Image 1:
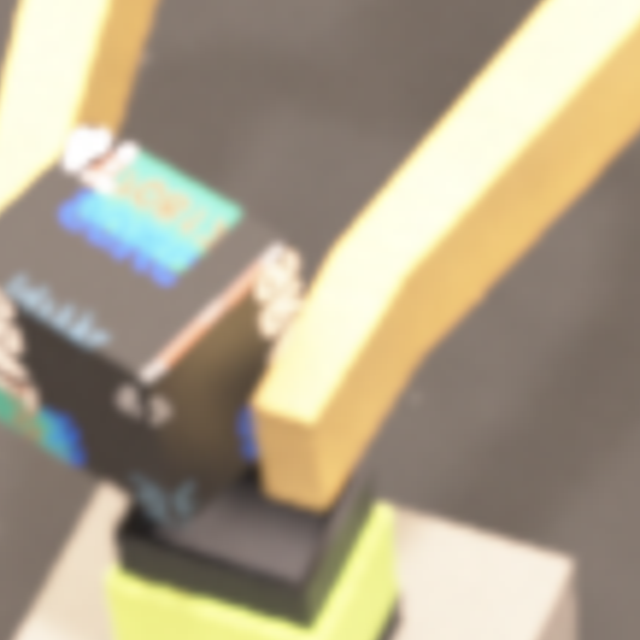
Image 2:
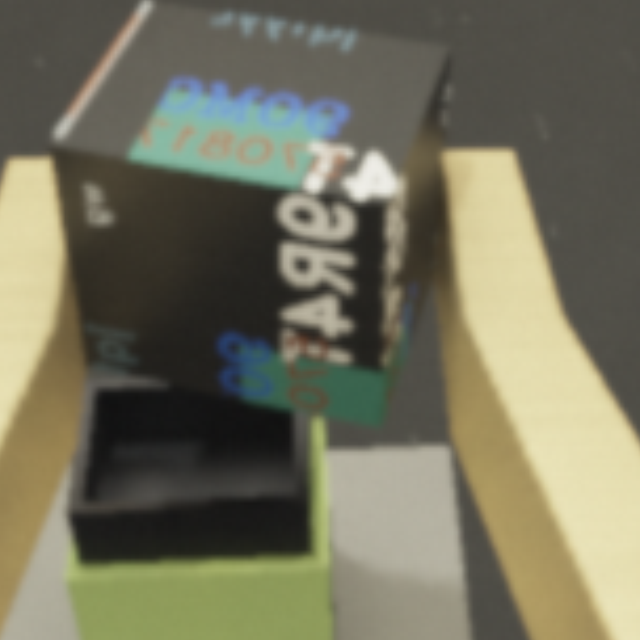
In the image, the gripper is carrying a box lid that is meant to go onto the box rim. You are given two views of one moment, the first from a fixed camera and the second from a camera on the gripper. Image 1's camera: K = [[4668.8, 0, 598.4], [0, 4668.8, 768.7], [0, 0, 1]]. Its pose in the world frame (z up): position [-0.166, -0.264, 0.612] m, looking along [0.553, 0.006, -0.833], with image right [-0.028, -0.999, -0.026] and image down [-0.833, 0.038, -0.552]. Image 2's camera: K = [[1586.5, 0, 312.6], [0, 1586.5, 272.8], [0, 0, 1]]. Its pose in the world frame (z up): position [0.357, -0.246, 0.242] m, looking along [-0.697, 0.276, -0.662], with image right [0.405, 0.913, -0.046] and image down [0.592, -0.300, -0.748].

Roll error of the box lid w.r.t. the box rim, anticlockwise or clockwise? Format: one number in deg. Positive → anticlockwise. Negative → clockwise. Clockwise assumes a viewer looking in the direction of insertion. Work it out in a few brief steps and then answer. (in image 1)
Across its bottom, its midline runs from [82, 471] to [220, 338]
Matched to the box rim, that would run from [108, 482] to [194, 328]
So it's rolled about 17° clockwise
Final answer: -17
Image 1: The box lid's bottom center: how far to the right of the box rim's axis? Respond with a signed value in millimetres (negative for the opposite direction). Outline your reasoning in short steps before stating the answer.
Bottom at [151, 404], box rim at [241, 500]
Gap along the axis ≈ 19.0 mm
Pushed straight on, it lands at [166, 488]
Its miss has a component of 71.9 px to the left
Scale that way ≈ 7.23 px/mm
Offset = 71.9 / 7.23 = 9.9 mm
Final answer: -9.9
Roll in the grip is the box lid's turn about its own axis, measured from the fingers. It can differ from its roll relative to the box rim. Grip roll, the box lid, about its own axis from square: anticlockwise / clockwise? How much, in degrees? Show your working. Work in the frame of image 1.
Across its bottom, its midline runs from [82, 471] to [220, 338]
Square in the fingers, that would run from [108, 482] to [194, 328]
So it's rolled about 17° clockwise
Final answer: Clockwise, 17°
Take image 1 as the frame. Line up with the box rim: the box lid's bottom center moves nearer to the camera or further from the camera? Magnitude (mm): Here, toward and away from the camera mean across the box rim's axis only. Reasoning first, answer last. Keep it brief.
Image 1: bottom at [151, 404], box rim at [241, 500]
Image 2: bottom at [265, 315], box rim at [191, 438]
Let g be the gap along the axis, d the offset away from image 1's camera, and s the offset to the right in image 1
s ≈ -9.9 mm
In image 1 it looks 14.5 mm out along the axis: 0.61 g + 0.8 d + 0.01 s = 14.5
In image 2 it looks 13.1 mm out along the axis: 0.68 g - 0.67 d - 0.29 s = 13.1
Solving: g = 18.9 mm, d = 3.9 mm
Final answer: Nearer, 3.9 mm
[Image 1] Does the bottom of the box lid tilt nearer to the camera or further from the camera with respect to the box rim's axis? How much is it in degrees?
Nearer, 1°
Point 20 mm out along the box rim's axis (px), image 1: [227, 411]
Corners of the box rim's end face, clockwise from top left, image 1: [176, 411], [371, 469], [307, 592], [110, 531]
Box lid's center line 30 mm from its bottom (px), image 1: [119, 259]
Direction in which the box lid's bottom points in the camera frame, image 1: [0.06, 0.56, 0.82]
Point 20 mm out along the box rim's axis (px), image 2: [175, 323]
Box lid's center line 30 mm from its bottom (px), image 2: [257, 109]
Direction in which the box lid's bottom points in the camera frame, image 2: [0.01, 0.75, 0.66]
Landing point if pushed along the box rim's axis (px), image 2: [275, 424]
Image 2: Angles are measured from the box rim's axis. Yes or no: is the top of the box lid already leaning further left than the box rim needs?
no
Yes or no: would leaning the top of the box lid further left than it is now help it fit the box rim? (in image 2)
yes
